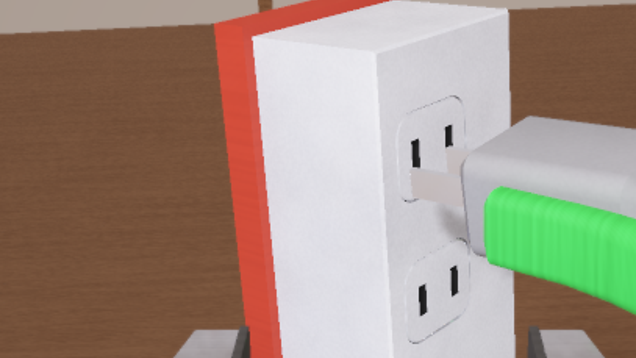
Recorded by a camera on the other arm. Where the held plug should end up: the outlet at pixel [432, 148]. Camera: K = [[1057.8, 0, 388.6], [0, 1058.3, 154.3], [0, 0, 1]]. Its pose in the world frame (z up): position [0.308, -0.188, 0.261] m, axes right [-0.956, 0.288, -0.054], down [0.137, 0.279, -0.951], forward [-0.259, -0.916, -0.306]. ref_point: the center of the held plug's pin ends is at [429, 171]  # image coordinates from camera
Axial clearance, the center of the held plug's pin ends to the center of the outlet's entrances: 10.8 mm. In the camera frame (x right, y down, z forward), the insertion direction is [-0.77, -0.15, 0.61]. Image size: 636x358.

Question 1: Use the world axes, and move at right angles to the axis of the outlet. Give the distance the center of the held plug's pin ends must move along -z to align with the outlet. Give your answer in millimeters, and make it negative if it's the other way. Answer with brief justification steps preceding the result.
Move toward the bottom of the picture ≈ -5.0 mm, along [0.32, 0.21, -0.92]
Move to the far side ≈ 14.5 mm, along [-0.77, -0.52, -0.38]
z: -5.0 × -0.92 + 14.5 × -0.38 = -0.9 mm
Answer: 0.9
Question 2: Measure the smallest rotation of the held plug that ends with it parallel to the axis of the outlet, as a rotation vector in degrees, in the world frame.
[-1, -1, 0]
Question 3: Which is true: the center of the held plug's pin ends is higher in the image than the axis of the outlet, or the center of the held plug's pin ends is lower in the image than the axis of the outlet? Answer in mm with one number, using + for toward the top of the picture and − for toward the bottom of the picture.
-5.0
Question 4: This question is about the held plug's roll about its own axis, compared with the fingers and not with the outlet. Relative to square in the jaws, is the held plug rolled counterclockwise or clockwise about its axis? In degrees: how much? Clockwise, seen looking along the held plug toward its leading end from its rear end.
5° counterclockwise
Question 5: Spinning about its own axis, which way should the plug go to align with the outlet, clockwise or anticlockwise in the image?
It should go clockwise.
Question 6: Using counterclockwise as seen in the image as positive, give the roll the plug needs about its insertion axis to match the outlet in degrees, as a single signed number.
-5
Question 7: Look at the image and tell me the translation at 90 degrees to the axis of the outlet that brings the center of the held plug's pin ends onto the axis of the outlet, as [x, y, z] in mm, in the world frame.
[-12.7, -8.6, -0.9]
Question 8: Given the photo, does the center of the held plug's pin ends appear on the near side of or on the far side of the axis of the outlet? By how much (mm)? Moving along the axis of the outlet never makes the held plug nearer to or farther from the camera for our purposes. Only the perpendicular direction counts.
14.5 mm to the near side
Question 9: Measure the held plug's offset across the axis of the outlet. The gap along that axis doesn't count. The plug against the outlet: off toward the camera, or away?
toward the camera
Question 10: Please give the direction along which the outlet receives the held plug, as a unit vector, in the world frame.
[0.56, -0.83, 0.00]
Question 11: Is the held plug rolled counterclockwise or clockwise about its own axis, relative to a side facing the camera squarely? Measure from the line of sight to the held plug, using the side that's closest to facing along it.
counterclockwise
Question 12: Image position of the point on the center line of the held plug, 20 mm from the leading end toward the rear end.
[508, 184]
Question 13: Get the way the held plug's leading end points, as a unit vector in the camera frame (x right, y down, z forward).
[-0.77, -0.13, 0.62]
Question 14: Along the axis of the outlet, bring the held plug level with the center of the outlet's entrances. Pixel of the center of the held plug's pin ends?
[390, 162]
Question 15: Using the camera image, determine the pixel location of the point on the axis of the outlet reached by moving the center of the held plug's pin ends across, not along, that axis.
[471, 155]
